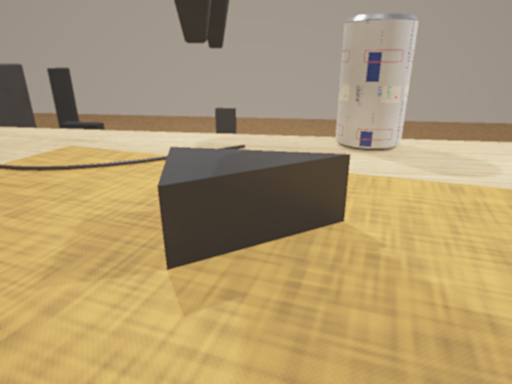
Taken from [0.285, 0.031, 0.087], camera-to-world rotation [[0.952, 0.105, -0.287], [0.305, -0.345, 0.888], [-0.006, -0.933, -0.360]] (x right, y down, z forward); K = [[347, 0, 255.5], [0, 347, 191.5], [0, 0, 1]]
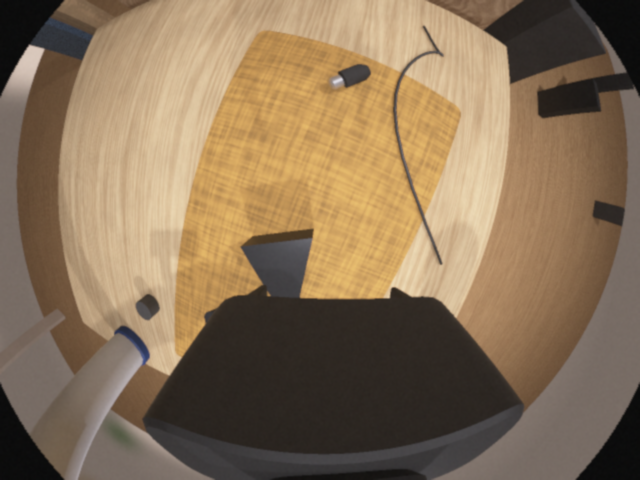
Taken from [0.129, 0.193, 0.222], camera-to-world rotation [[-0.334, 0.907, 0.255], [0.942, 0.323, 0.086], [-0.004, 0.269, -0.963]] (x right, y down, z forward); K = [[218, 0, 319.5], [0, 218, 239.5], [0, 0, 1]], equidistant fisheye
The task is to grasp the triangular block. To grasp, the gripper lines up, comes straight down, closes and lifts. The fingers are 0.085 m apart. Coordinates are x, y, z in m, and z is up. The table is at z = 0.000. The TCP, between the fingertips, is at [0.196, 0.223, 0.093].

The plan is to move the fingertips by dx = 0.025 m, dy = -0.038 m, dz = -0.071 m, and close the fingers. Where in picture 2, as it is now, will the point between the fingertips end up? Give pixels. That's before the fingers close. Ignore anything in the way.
[282, 266]

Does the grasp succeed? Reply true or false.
true

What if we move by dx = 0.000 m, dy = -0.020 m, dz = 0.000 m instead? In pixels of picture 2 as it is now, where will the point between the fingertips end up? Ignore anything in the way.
[300, 283]

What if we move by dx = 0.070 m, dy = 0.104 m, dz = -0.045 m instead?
[392, 348]

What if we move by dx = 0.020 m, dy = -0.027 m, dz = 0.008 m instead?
[280, 310]

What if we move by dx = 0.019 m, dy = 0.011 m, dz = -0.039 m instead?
[331, 292]
